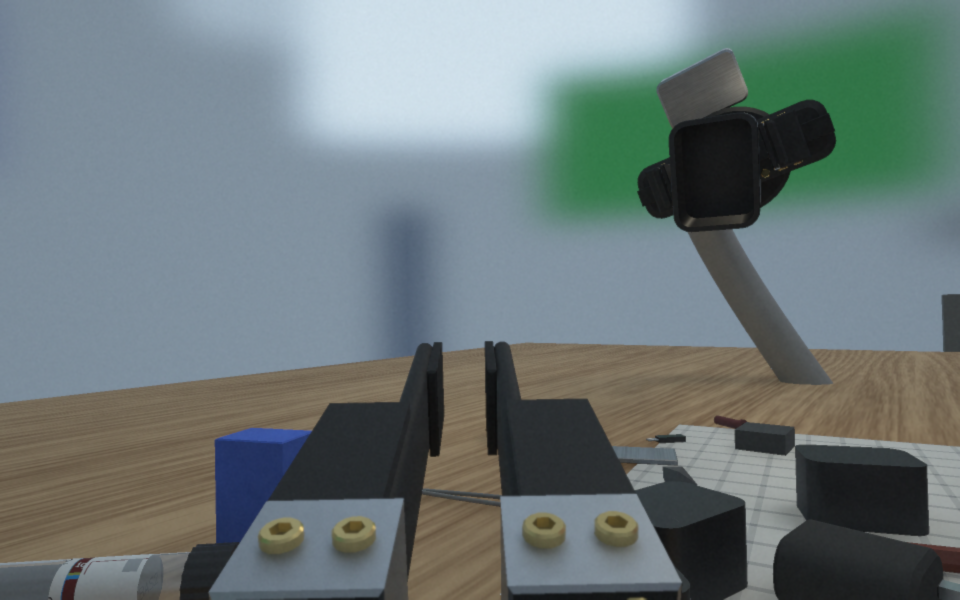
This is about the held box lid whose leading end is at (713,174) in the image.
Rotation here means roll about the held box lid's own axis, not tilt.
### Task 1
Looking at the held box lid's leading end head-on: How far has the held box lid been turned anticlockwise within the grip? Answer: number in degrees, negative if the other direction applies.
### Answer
-16

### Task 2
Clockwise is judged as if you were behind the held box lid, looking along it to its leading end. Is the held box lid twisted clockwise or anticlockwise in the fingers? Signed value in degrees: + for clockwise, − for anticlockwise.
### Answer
-16

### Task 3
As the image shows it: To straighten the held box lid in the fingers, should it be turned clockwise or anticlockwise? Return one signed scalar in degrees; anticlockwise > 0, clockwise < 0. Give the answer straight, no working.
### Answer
16

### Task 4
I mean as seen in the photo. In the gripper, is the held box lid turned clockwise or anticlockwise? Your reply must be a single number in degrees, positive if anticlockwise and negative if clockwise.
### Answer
-16
